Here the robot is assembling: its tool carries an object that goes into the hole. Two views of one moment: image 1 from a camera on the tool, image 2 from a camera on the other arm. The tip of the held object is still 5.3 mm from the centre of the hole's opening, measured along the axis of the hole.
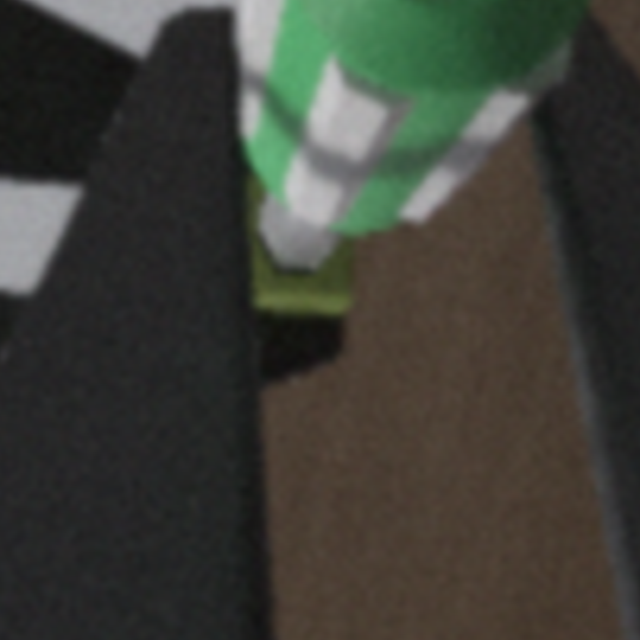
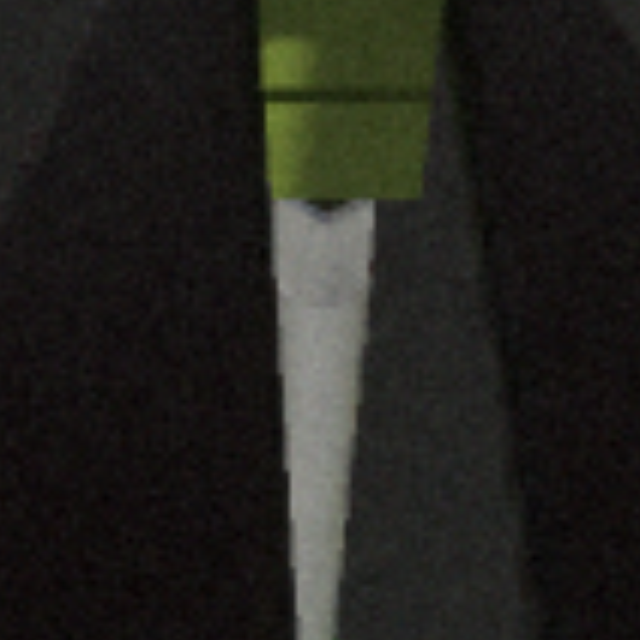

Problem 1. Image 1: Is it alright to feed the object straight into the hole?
Yes. It's lined up and straight, so push it straight in.

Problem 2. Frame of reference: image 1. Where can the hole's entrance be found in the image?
(295, 236)

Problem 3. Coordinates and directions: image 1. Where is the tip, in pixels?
(297, 229)

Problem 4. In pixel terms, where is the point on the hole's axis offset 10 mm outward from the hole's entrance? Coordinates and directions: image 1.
(300, 225)

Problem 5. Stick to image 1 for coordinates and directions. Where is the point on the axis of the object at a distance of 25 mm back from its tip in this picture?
(311, 200)

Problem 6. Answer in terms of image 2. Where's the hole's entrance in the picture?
(326, 119)

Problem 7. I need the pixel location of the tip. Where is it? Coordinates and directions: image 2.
(324, 168)

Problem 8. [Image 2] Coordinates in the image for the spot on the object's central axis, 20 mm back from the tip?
(310, 334)

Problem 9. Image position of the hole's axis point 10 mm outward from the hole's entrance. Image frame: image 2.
(319, 209)

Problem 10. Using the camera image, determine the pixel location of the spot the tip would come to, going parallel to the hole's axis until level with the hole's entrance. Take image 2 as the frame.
(327, 119)

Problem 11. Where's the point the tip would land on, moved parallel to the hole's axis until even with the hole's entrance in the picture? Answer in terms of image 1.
(295, 235)
